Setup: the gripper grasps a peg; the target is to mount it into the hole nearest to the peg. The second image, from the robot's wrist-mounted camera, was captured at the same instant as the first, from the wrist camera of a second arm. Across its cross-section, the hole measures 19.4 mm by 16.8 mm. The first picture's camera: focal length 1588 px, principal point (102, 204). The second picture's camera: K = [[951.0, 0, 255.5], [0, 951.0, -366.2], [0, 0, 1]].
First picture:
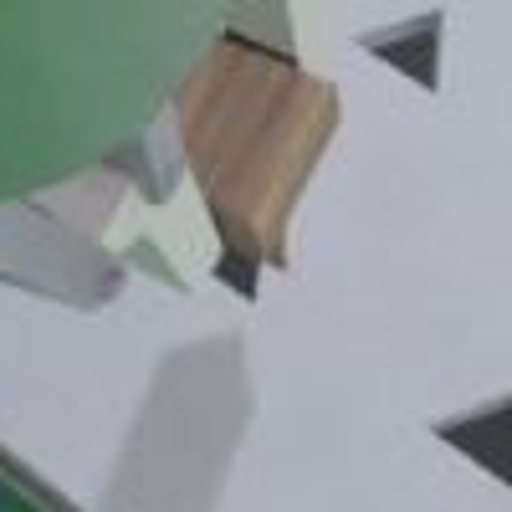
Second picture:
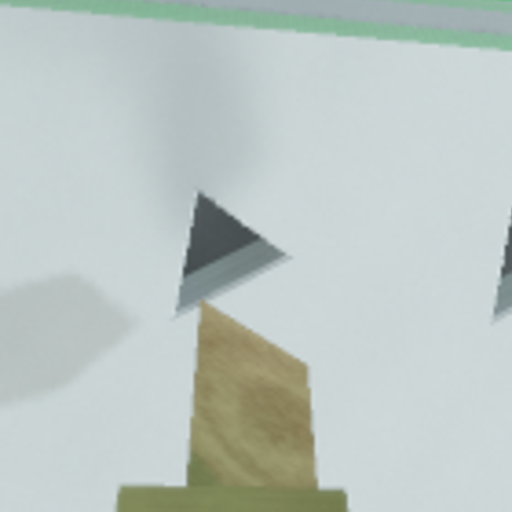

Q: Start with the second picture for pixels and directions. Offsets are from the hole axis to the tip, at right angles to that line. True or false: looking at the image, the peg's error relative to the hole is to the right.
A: False
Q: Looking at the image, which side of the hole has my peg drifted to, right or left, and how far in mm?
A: Left, 2 mm
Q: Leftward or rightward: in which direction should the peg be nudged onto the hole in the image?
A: Rightward
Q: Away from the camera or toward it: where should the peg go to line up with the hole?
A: Toward it
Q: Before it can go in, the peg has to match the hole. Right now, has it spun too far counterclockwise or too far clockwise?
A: counterclockwise
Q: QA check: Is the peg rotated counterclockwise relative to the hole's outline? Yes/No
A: Yes
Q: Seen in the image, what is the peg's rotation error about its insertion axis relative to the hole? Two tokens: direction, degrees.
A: anticlockwise 9
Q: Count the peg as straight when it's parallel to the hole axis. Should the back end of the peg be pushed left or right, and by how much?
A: Right, 12°
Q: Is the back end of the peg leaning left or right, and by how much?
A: Left, 12°
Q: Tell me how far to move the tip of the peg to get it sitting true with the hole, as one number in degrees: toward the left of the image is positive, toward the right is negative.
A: 12°
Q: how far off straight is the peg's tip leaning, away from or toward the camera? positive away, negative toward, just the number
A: +7°
